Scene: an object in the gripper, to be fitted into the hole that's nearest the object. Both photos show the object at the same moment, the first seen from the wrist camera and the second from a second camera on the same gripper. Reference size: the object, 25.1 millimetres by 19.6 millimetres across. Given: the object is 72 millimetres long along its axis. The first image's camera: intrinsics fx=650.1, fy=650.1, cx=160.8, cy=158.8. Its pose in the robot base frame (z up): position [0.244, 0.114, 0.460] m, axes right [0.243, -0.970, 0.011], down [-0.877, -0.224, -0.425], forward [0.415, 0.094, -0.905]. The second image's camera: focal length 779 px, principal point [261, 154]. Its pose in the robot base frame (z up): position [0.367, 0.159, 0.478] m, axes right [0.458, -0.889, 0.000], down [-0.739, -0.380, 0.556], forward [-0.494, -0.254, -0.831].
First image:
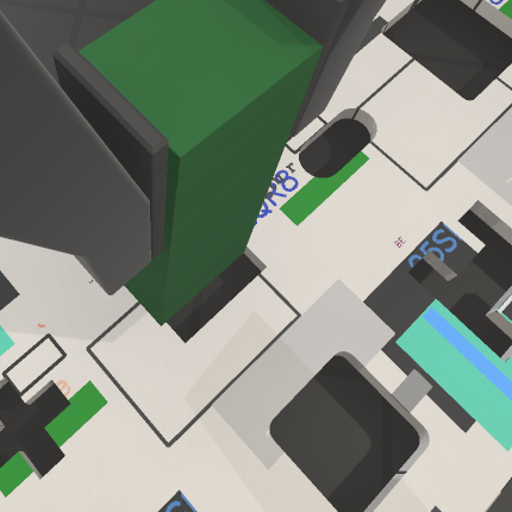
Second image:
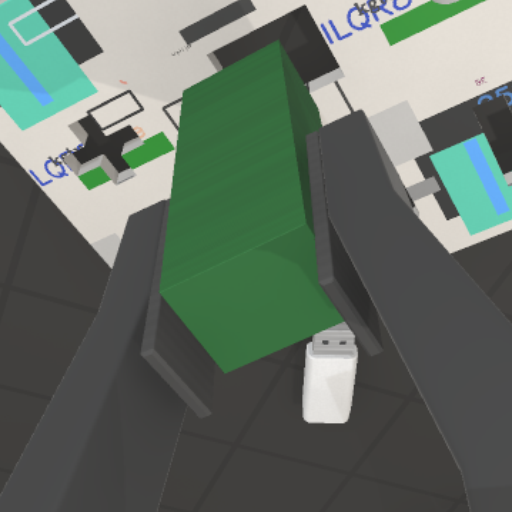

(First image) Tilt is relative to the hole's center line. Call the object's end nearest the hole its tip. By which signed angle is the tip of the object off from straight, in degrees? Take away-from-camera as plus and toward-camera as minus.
-4°
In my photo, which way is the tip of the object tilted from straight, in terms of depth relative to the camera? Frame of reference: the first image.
Toward the camera
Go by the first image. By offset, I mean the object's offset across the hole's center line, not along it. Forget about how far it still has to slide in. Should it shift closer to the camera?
No
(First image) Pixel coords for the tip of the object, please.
[173, 256]
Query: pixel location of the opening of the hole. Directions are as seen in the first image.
[195, 270]
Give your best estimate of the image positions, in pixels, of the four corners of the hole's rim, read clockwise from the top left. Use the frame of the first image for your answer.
[123, 274], [204, 204], [267, 266], [185, 343]
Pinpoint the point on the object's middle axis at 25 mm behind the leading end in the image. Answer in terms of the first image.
[179, 207]
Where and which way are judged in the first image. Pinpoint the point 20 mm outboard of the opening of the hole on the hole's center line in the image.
[200, 245]
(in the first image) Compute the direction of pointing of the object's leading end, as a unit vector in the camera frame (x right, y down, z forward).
[-0.03, 0.49, 0.87]
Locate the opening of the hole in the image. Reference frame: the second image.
[276, 65]
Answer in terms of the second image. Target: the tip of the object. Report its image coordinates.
[251, 99]
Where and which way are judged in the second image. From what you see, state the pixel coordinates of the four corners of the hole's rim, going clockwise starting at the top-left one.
[206, 54], [305, 4], [345, 76], [250, 121]
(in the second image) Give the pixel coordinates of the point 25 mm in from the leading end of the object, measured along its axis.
[254, 152]
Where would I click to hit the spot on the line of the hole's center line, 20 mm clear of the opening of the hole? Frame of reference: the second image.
[277, 105]
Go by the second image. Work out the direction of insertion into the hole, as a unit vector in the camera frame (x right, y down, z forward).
[0.00, -0.56, 0.83]
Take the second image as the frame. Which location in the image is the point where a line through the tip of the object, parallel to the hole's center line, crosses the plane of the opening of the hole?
[252, 65]
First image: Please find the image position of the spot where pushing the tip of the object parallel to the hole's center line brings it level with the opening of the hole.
[171, 276]
